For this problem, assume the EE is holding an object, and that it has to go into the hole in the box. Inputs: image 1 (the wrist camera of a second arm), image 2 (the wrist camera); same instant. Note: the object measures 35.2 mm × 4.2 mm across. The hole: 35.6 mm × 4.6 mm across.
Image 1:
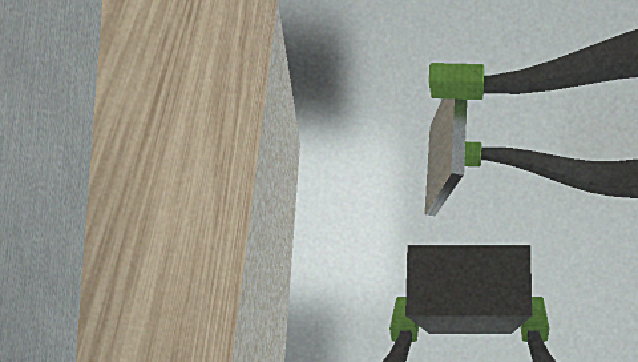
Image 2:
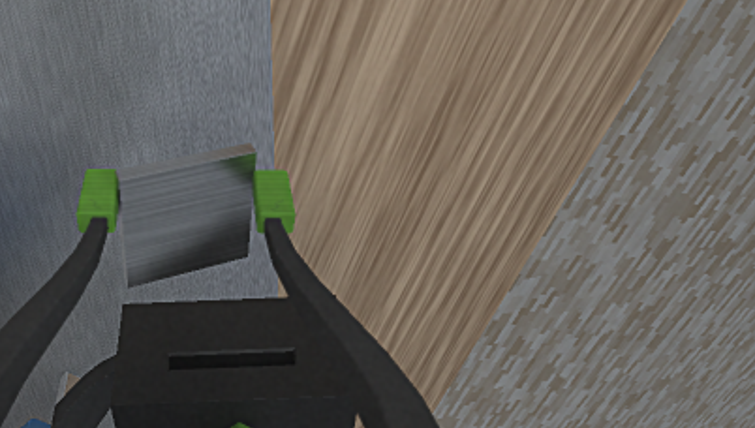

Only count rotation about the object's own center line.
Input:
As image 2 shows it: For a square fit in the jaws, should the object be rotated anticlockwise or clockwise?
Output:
clockwise

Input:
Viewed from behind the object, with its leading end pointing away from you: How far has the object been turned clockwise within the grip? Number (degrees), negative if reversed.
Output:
-19

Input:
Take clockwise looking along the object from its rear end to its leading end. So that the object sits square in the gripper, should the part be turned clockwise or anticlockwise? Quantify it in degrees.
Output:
clockwise, 19 deg
